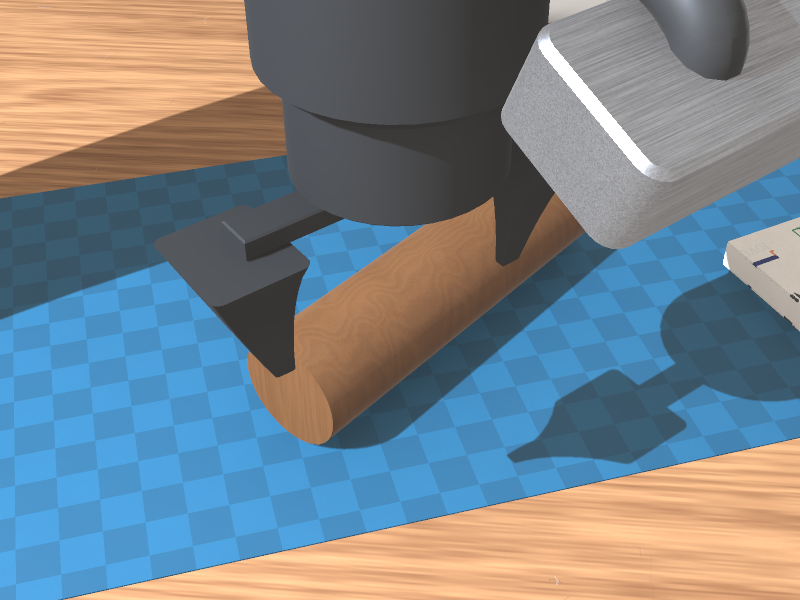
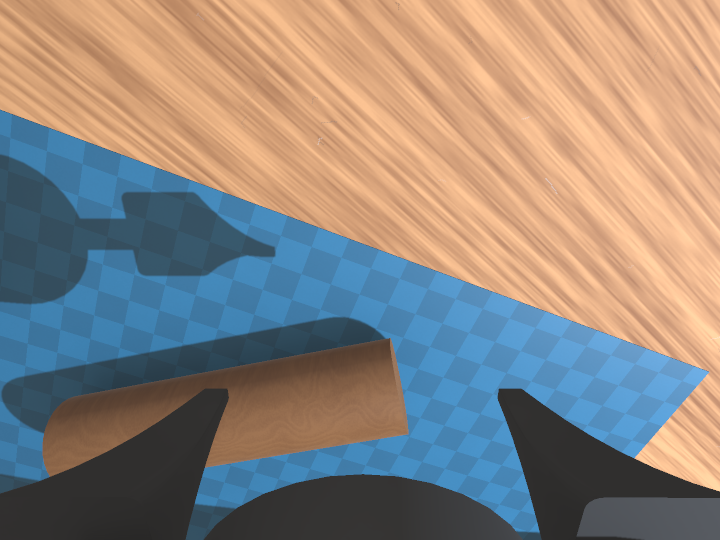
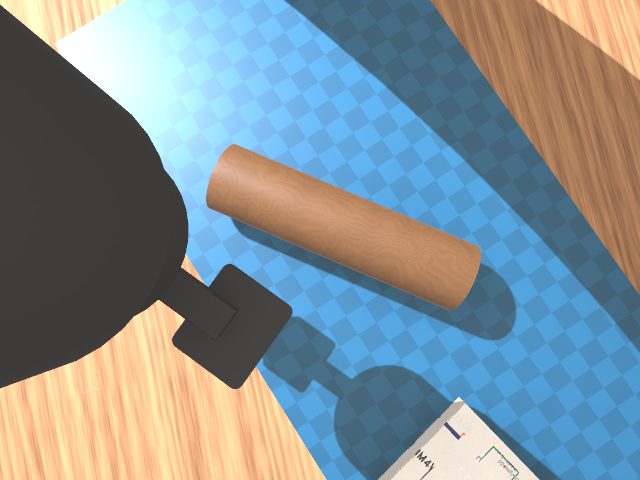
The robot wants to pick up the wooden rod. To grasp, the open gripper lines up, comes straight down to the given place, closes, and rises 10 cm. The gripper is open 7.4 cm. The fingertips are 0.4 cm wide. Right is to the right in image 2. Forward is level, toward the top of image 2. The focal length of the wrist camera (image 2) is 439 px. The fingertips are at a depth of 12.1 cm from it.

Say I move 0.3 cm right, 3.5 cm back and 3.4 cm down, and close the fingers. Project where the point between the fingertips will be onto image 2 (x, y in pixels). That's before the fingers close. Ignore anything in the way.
[370, 407]

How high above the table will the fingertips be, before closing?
4.4 cm

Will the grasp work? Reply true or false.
false

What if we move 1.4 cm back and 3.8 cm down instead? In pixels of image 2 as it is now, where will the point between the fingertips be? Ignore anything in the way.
[362, 356]

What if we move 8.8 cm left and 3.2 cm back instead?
[74, 477]

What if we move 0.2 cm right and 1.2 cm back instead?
[369, 426]

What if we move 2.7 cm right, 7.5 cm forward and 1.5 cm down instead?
[477, 96]

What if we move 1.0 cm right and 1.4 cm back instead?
[398, 431]

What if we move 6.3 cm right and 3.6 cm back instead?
[567, 487]
